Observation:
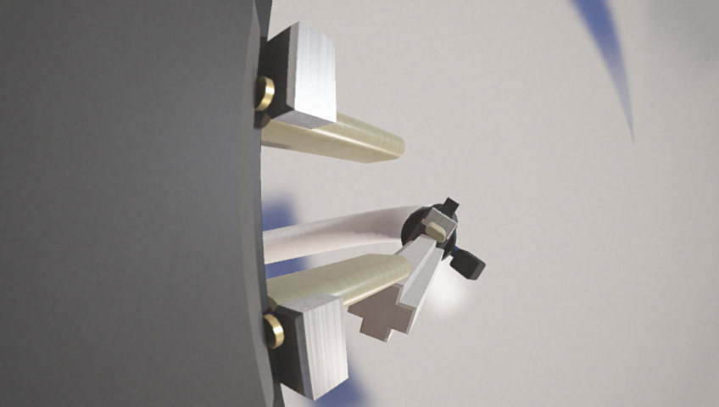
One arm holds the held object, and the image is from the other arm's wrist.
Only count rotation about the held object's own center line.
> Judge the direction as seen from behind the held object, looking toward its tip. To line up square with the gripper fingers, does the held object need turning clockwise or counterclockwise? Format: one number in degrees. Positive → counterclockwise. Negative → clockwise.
+18.5
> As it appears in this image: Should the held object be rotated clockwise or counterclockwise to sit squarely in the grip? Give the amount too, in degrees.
18.5° clockwise
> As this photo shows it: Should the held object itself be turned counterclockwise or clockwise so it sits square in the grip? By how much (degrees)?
18.5° clockwise
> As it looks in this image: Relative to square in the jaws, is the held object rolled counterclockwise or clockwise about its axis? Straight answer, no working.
counterclockwise
